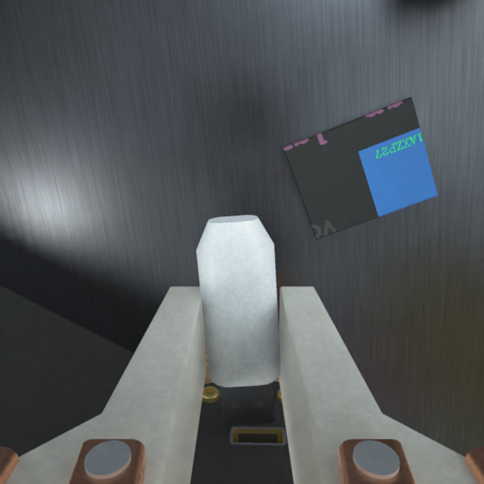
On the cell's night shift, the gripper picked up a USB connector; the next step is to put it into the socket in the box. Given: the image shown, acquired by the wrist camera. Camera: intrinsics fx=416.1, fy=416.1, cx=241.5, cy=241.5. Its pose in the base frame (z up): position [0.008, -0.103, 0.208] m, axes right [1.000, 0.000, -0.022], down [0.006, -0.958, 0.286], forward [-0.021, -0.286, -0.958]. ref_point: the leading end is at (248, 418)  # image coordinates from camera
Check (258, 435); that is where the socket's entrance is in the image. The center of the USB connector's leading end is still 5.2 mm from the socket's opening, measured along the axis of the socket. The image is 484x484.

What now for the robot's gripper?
Tilt the USB connector's rear end 4 deg to the right, pivoting on its leading end. Move the USB connector 2.2 mm to the right. Then push it straight in.
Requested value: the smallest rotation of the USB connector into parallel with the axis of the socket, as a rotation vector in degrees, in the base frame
[1, 0, -4]
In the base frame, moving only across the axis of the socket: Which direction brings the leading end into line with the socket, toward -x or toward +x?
+x
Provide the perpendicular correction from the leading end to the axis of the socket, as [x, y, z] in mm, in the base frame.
[2.2, 0.0, -0.4]
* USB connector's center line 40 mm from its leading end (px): (235, 257)
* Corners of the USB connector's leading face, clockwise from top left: (224, 414), (273, 411), (274, 423), (223, 426)
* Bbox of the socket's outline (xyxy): [232, 428, 284, 443]
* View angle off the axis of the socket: 48 deg
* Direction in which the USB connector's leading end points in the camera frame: [0.07, 0.96, 0.26]
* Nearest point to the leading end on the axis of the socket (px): (258, 417)
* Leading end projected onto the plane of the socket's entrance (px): (248, 436)
